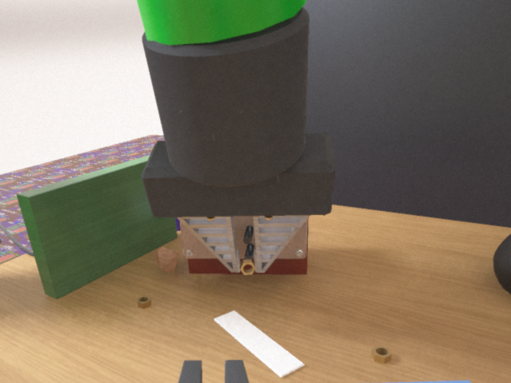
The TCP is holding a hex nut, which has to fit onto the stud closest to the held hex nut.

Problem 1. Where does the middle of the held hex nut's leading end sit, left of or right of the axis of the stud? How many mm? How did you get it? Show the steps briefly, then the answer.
Leading end at (247, 265), stud at (248, 259)
Gap along the axis ≈ 11.0 mm
Pushed straight on, it lands at (248, 258)
Its miss has a component of 0.3 px right
Scale that way ≈ 1.37 px/mm
Offset = 0.3 / 1.37 = 0.2 mm
Final answer: Right, 0.2 mm
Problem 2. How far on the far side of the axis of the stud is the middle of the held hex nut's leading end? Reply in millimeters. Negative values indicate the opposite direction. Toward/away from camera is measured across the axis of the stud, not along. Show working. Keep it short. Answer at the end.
Leading end at (247, 265), stud at (248, 259)
Gap along the axis ≈ 11.0 mm
Pushed straight on, it lands at (248, 258)
Its miss has a component of 0.8 px closer to the camera
Scale that way ≈ 1.22 px/mm
Offset = 0.8 / 1.22 = 0.7 mm
Final answer: -0.7
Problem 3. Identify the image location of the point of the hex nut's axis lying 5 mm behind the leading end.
(247, 268)
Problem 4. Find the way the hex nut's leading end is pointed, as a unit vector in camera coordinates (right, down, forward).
[-0.03, -0.43, 0.90]
